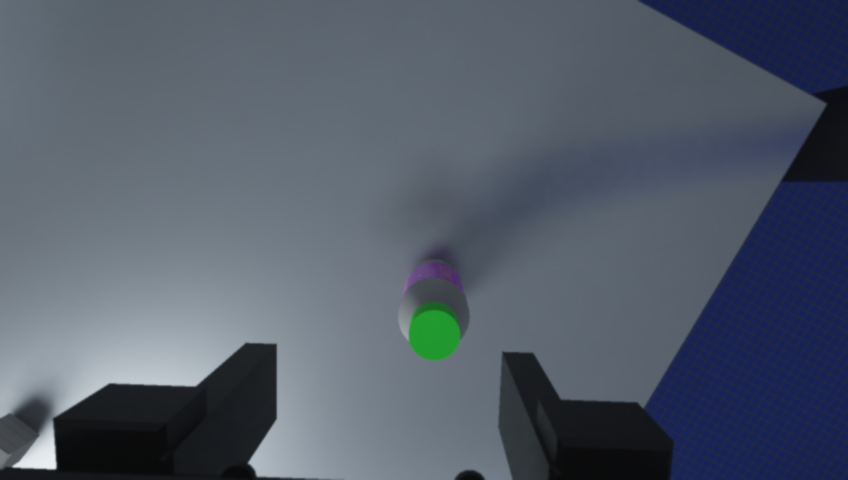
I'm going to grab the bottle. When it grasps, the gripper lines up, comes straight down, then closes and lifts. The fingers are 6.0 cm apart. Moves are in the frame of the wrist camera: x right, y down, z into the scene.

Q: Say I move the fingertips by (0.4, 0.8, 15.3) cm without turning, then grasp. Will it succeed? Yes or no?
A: Yes

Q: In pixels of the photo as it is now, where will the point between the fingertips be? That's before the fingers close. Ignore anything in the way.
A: (414, 320)

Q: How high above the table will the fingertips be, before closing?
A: 10.3 cm
